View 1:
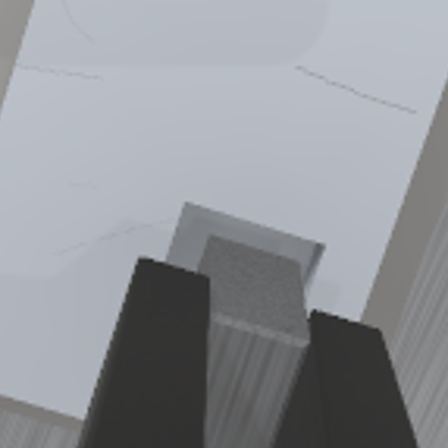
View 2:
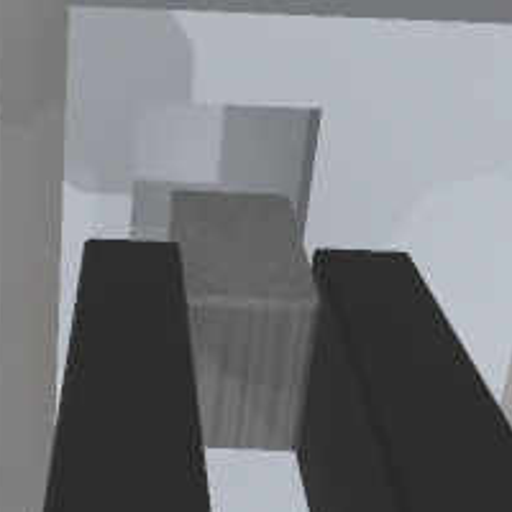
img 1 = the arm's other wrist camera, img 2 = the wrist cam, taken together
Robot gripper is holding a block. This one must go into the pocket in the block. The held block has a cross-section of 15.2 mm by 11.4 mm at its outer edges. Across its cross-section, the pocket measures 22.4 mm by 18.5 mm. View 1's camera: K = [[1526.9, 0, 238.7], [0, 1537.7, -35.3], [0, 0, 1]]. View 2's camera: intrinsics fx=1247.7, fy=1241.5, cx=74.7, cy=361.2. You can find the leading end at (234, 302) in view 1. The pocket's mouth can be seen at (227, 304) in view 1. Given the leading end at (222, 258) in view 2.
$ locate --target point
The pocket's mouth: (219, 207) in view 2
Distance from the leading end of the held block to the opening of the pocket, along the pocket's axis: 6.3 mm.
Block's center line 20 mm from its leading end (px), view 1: (236, 376)
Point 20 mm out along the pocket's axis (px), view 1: (227, 375)
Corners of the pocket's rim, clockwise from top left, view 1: (184, 201), (325, 245), (269, 404), (130, 362)
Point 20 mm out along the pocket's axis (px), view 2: (236, 292)
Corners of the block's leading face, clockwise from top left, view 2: (178, 193), (279, 198), (263, 320), (168, 315)
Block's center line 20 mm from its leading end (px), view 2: (238, 356)
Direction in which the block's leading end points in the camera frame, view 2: [0.03, -0.50, 0.86]
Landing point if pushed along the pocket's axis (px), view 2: (217, 233)
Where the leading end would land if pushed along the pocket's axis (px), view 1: (234, 282)

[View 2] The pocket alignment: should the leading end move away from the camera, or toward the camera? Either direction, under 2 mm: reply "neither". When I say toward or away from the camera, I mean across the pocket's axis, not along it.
Toward

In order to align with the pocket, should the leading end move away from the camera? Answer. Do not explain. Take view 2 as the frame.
No

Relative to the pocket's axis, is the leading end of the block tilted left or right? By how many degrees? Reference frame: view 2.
0 degrees
